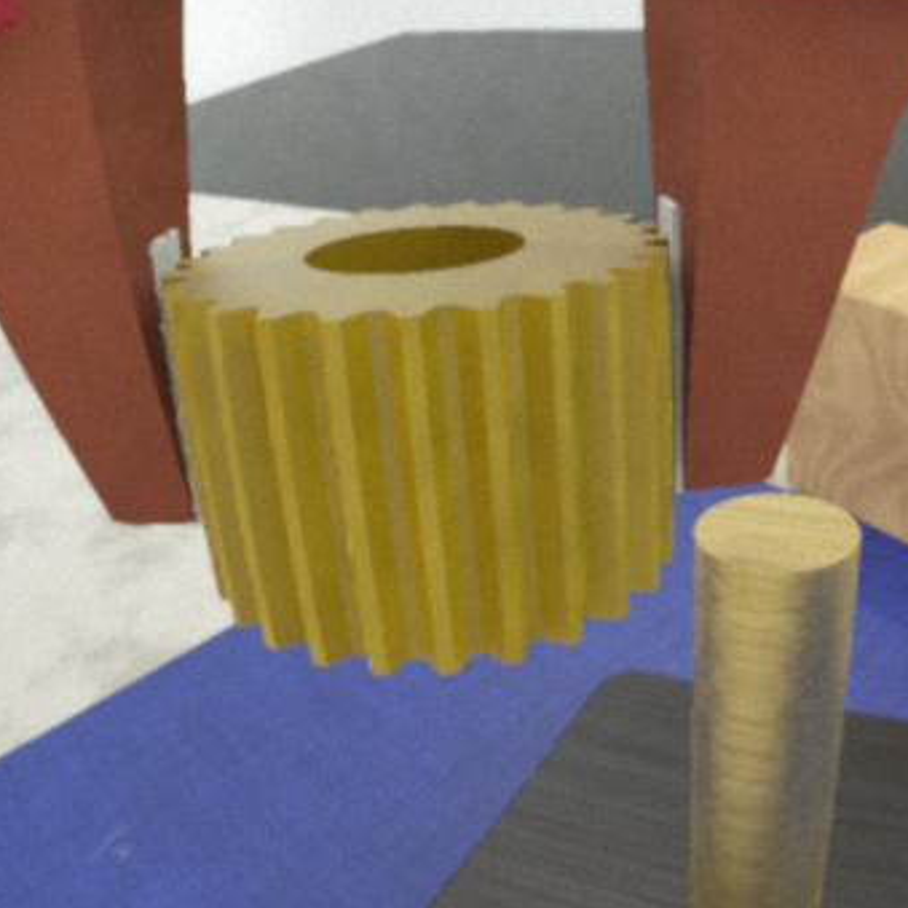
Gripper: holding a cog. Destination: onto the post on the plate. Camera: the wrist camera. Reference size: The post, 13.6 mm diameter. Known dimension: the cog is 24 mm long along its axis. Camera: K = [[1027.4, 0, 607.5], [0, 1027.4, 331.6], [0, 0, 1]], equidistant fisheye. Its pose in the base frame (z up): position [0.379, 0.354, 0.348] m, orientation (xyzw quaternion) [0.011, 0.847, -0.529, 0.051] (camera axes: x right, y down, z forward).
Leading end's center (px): (442,540)
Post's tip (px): (777,530)
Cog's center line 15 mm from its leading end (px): (424,361)
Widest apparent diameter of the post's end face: 165 px
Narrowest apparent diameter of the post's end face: 78 px
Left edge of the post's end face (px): (695,534)
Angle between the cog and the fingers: 0.0 degrees
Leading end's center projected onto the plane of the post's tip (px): (444,556)
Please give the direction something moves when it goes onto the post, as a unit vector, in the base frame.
[0.06, 0.16, -0.99]
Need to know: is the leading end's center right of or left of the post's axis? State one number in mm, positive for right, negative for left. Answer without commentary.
-27
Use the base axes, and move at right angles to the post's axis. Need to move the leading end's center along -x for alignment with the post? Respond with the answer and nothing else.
Yes
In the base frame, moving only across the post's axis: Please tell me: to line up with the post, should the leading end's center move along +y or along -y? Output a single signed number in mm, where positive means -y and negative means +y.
4
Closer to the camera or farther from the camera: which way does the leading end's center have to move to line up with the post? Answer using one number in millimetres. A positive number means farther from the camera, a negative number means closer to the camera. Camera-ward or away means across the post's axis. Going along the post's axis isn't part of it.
2
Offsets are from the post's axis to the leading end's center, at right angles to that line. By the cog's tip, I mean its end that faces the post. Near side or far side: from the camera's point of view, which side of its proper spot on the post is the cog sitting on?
Near side
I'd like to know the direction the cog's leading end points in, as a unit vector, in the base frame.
[0.06, 0.16, -0.99]
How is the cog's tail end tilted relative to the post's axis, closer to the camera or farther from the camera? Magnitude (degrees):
0.0 degrees
